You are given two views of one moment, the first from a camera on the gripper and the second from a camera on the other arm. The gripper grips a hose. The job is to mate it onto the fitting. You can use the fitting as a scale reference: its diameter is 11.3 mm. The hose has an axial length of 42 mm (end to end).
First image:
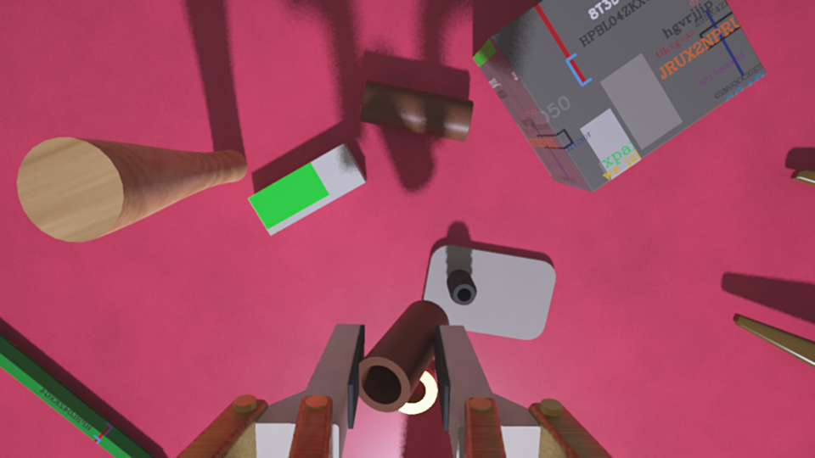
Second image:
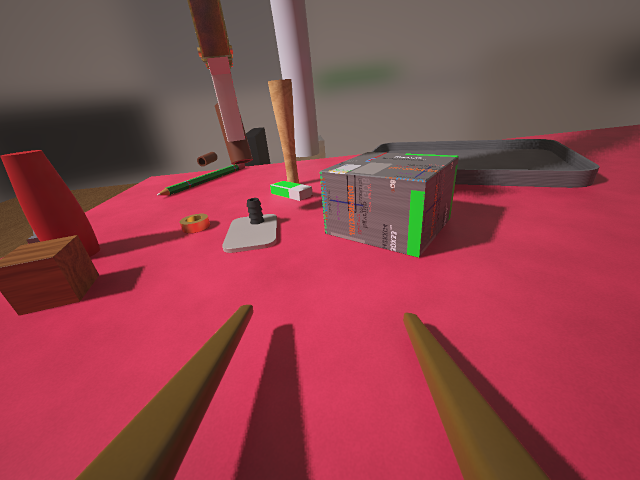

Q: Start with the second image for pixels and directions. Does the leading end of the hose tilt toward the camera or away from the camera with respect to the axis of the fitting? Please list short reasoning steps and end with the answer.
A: If it were straight, the hose would be seen about 80° from end-on
It's seen about 99° from end-on
Its tail end leans 99 - 80 = 19° away from the camera, so its leading end points toward the camera
Answer: toward
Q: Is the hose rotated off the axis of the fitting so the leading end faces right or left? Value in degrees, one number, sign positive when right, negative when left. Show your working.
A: Leading end at (242, 161)
10 mm back along its center line: (238, 148)
If it were straight, that would be at (239, 148)
The difference has a component of 1.0 px left
At about 1.35 px/mm, that's 1.0 / 1.35 = 0.7 mm
Its tail end leans asin(0.7 / 10) = 4° that way, so its leading end points right
Answer: 4
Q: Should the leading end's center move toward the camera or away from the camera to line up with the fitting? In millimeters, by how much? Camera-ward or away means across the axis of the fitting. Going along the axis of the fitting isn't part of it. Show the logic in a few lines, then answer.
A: The second image: leading end at (242, 161), fitting at (252, 199)
The first image: leading end at (426, 322), fitting at (464, 294)
Let g be the gap along the axis, d the offset away from the second image's camera, and s the offset to the right in the second image
s ≈ -1.9 mm
In the second image it looks 29.4 mm out along the axis: 0.96 g + 0.3 d = 29.4
In the first image it looks -15.7 mm across the axis (right is positive): -0.92 d + 0.38 s = -15.7
Solving: g = 25.5 mm, d = 16.3 mm
Answer: toward, 16.3 mm
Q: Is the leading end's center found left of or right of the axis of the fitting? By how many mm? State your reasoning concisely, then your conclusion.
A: Leading end at (242, 161), fitting at (252, 199)
Gap along the axis ≈ 25.8 mm
Pushed straight on, it lands at (249, 194)
Its miss has a component of 2.4 px left
Scale that way ≈ 1.3 px/mm
Offset = 2.4 / 1.3 = 1.8 mm
Answer: left, 1.8 mm
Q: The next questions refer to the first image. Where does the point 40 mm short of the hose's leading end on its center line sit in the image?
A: (384, 380)
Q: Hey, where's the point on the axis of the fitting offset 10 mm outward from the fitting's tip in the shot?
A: (467, 303)
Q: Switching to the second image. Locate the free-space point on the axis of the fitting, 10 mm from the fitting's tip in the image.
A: (250, 186)
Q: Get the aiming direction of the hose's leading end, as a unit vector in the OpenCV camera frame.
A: [0.24, 0.96, 0.16]
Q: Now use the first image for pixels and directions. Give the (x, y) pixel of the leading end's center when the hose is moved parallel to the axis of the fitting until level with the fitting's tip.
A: (423, 298)
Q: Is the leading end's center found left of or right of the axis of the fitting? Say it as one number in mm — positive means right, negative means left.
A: -16.1
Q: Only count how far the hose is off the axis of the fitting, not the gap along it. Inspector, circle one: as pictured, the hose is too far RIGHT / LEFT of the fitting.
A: Left
